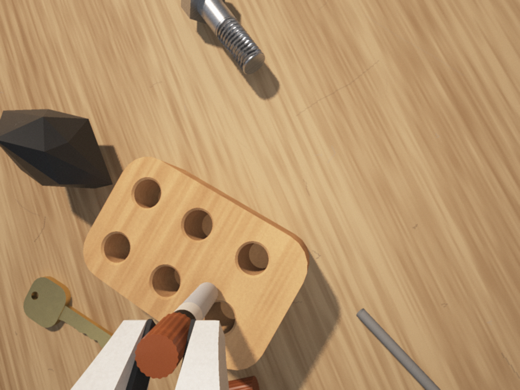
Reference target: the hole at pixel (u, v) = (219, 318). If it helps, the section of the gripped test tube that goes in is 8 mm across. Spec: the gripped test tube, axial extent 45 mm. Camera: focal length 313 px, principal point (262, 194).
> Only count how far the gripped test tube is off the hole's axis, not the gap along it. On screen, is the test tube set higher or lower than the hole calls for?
higher

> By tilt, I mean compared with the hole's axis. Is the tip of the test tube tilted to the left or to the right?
The tip is tilted to the left.

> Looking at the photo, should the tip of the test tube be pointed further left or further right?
It should be pointed further right.

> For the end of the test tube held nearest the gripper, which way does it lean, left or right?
right

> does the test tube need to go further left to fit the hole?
no

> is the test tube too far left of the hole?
yes

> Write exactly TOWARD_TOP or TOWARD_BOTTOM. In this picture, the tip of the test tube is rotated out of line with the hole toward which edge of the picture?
TOWARD_TOP

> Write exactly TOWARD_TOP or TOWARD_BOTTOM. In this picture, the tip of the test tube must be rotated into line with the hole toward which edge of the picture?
TOWARD_BOTTOM
